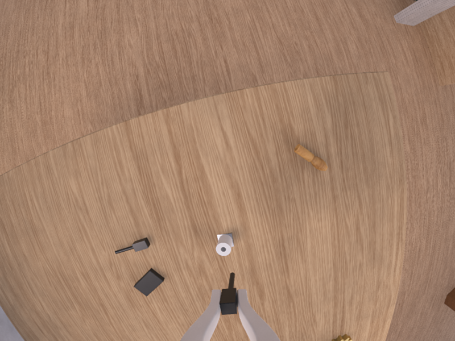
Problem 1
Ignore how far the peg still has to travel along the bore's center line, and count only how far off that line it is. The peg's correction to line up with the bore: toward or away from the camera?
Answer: Away
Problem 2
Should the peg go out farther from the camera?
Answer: Yes
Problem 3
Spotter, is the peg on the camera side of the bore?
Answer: Yes
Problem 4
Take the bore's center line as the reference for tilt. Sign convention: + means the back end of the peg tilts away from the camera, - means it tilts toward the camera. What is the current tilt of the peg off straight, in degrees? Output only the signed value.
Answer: -6
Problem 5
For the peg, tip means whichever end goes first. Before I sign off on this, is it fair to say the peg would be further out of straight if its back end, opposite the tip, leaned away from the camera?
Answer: No
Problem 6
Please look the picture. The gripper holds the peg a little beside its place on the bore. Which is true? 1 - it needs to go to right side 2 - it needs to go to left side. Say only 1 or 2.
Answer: 2
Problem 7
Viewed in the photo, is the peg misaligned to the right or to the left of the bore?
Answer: Right
